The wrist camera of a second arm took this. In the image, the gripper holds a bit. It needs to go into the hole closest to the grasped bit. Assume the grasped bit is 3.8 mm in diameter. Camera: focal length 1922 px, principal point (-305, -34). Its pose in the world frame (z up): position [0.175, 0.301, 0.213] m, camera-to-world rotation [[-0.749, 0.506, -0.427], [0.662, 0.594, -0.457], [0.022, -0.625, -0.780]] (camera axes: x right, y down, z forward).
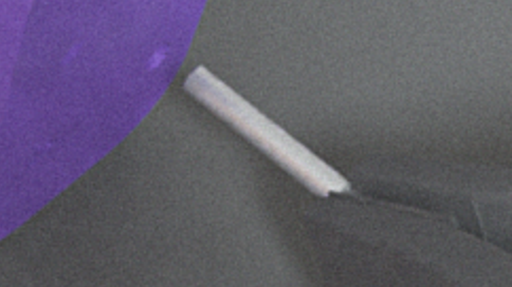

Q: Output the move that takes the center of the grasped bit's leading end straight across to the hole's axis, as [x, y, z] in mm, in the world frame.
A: [1.1, 0.0, 0.3]

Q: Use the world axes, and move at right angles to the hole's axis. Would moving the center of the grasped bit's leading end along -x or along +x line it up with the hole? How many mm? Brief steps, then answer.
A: Move down in the image ≈ 0.7 mm, along [0.81, 0.00, -0.59]
Move farther from the camera ≈ -0.9 mm, along [-0.59, 0.00, -0.81]
x: 0.7 × 0.81 + -0.9 × -0.59 = 1.1 mm
=> +x, 1.1 mm

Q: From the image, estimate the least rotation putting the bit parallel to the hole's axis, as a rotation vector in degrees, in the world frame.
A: [0, 0, 0]

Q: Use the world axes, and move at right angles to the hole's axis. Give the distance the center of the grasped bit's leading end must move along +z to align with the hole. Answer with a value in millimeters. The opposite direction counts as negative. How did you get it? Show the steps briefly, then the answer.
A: Move down in the image ≈ 0.7 mm, along [0.81, 0.00, -0.59]
Move farther from the camera ≈ -0.9 mm, along [-0.59, 0.00, -0.81]
z: 0.7 × -0.59 + -0.9 × -0.81 = 0.3 mm
=> 0.3

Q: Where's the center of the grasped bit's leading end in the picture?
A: (190, 76)

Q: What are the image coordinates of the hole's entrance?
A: (157, 57)

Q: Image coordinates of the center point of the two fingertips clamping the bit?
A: (356, 235)

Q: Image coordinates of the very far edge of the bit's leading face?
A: (193, 78)

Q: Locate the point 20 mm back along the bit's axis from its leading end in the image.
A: (320, 179)

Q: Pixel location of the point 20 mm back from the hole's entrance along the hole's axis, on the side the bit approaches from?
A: (285, 159)

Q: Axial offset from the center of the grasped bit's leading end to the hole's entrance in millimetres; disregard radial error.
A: 4.5 mm

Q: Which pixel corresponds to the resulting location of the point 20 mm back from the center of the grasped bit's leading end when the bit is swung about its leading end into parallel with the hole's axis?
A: (320, 179)

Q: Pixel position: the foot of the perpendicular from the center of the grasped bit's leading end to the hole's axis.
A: (185, 79)

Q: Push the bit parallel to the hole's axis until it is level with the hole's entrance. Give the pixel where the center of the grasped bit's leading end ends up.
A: (162, 54)
